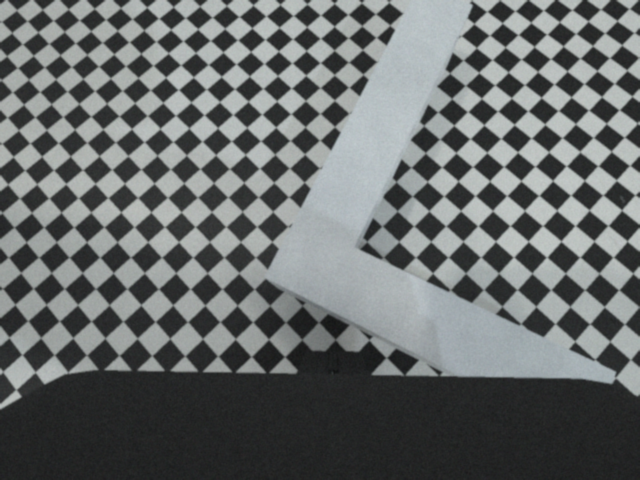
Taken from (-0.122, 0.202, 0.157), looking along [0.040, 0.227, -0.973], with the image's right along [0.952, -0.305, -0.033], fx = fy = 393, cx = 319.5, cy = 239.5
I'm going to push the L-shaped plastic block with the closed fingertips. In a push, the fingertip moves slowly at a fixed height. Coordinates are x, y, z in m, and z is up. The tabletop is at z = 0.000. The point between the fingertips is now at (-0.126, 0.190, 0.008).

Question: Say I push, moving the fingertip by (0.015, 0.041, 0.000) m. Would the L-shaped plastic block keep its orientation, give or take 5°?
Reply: No
